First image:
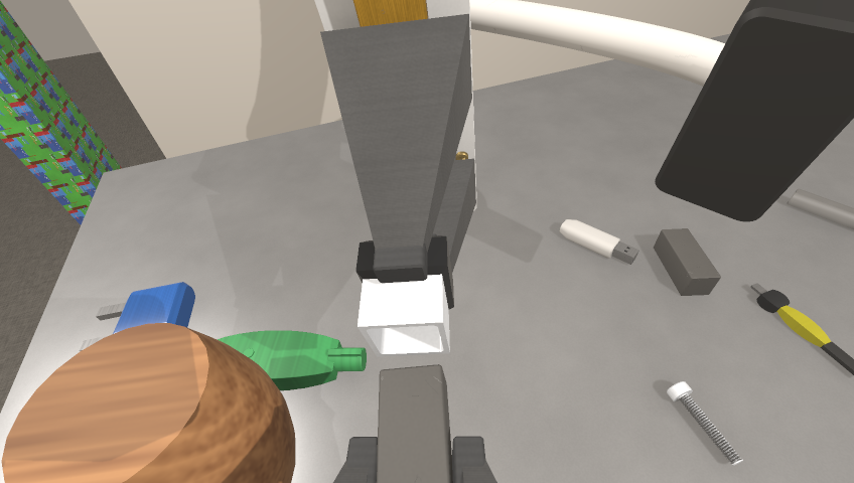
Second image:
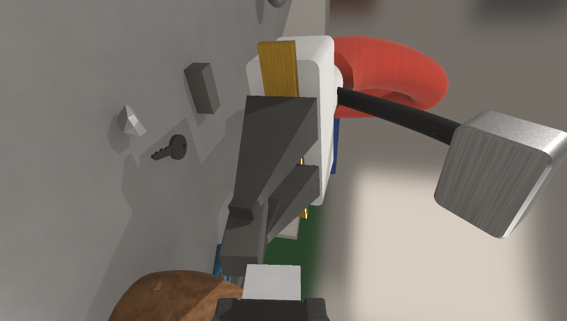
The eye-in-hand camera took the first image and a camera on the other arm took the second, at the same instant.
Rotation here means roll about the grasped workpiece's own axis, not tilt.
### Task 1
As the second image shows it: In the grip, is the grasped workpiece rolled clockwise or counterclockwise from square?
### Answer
Clockwise

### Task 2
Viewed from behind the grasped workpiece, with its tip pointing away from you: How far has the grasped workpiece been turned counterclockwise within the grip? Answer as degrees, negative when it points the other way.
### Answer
6

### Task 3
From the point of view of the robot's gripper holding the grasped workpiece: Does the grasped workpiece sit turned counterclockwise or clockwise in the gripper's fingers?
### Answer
Counterclockwise
